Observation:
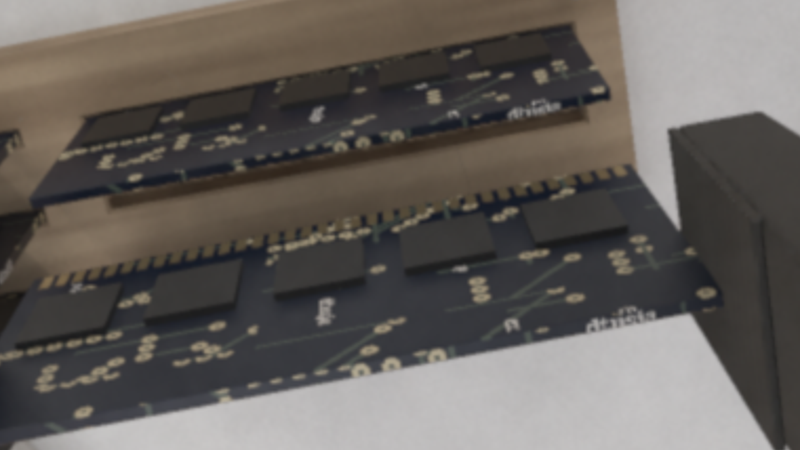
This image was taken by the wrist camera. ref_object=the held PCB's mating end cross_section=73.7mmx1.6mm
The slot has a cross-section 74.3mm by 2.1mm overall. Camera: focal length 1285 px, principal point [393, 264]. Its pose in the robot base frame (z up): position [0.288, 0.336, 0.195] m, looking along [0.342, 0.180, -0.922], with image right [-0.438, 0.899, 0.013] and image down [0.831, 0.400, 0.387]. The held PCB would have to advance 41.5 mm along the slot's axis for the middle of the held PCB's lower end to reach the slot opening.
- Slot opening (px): [344, 160]
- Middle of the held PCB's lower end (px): [331, 227]
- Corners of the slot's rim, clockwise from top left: [113, 196], [577, 109], [578, 123], [117, 209]
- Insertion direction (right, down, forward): [-0.01, -0.39, 0.92]
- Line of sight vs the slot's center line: 18°
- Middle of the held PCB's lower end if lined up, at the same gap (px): [336, 265]
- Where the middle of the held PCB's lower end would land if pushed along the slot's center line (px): [340, 128]
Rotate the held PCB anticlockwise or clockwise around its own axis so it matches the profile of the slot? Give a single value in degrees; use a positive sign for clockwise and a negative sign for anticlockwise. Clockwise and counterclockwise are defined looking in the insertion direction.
0
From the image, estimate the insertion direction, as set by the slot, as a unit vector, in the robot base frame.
[0.00, 0.00, -1.00]
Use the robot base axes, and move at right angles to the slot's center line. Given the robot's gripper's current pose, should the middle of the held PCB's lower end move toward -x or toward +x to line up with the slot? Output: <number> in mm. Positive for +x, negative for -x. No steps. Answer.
4.3
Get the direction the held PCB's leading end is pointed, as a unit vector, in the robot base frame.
[0.03, -0.01, -1.00]
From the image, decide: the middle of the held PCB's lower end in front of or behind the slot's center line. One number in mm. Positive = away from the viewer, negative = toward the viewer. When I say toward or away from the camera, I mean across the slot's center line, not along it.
-4.9
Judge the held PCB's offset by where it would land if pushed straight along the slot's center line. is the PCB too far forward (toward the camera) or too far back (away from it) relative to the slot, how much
too far forward, 4.9 mm
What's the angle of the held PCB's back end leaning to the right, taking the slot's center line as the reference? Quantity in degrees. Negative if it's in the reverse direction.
1
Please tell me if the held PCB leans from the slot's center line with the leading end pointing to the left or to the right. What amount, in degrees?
1° left
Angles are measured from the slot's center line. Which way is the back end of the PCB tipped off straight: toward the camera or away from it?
The back end is tipped toward the camera.
